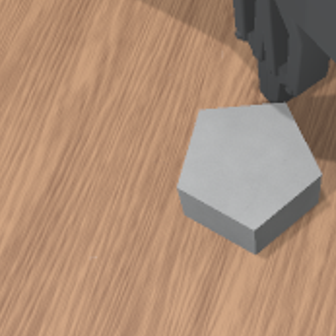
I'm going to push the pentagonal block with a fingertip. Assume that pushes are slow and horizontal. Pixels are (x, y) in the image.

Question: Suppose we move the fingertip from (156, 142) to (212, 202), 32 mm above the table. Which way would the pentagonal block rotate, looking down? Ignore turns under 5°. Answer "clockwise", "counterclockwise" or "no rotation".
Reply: counterclockwise
